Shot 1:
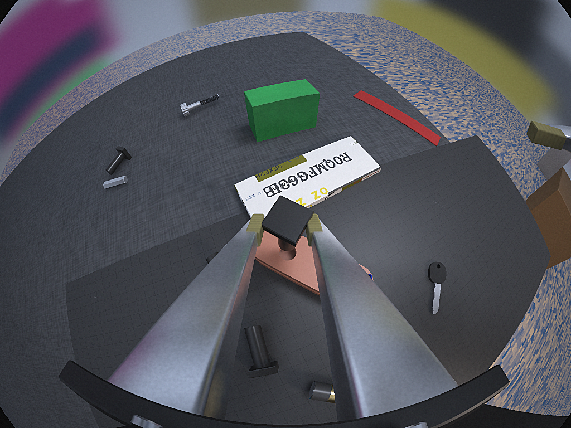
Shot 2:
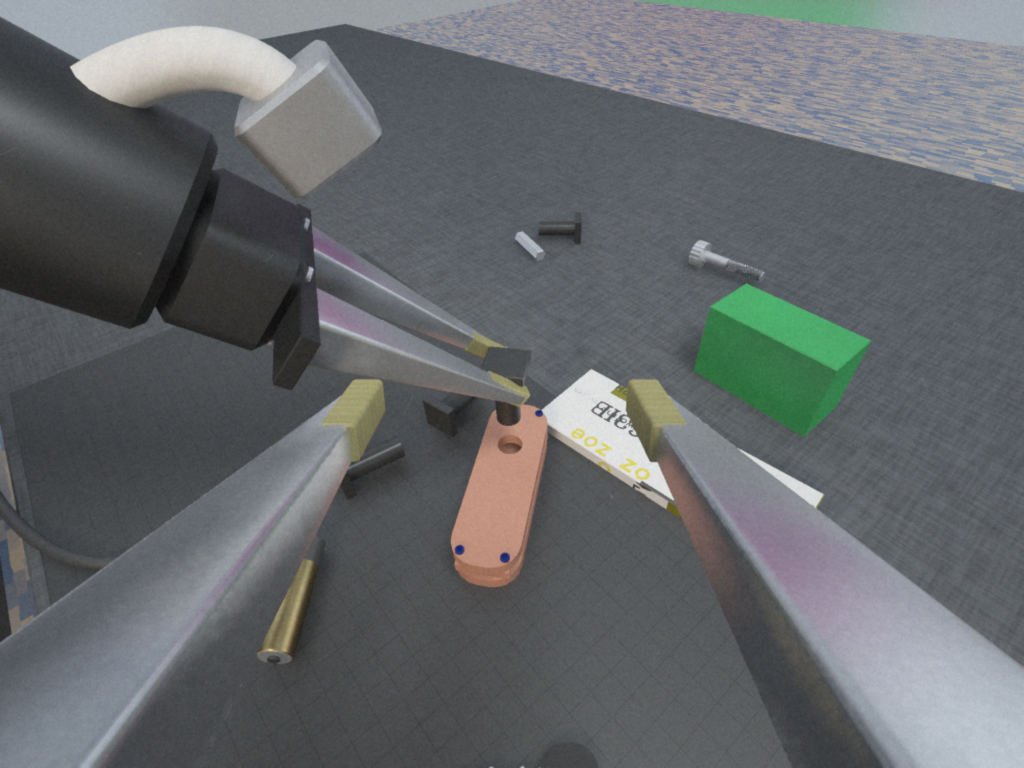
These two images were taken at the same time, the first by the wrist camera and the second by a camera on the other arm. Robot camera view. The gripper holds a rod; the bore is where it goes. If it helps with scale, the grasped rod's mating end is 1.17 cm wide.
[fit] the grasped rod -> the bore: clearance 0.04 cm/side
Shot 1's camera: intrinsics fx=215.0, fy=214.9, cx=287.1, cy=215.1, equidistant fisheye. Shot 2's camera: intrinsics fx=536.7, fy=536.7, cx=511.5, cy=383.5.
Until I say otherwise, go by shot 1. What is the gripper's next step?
It's lined up and straight, so guide it straight in.
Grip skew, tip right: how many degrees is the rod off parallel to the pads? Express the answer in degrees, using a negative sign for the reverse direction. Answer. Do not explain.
0
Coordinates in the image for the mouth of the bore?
(287, 252)
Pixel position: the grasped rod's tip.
(287, 242)
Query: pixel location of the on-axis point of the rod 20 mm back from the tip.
(287, 229)
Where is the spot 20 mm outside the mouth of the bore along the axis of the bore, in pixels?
(287, 242)
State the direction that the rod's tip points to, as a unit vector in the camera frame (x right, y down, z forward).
[0.00, 0.45, 0.89]
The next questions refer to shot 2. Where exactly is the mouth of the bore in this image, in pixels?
(510, 444)
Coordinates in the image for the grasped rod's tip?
(508, 416)
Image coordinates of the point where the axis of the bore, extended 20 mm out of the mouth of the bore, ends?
(508, 417)
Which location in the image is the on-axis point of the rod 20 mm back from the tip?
(506, 386)
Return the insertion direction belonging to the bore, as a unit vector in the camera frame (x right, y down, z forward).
[0.04, 0.73, 0.68]
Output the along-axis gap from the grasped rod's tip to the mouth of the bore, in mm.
20.0
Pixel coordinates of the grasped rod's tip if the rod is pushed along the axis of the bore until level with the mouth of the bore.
(510, 444)
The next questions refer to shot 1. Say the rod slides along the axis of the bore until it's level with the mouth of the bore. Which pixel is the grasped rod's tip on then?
(287, 251)
